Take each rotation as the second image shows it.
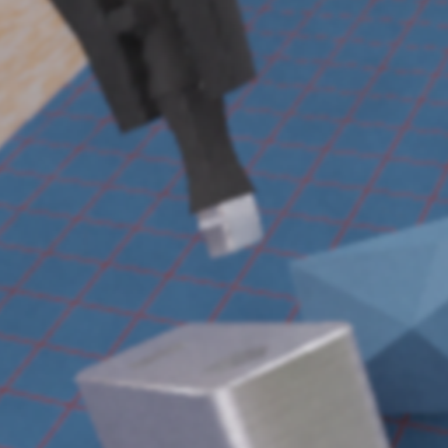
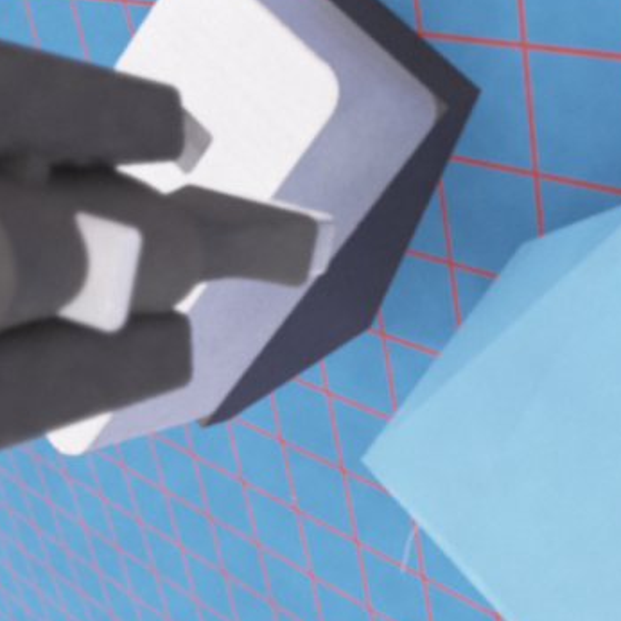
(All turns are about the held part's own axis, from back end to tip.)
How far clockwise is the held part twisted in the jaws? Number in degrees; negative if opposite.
+16
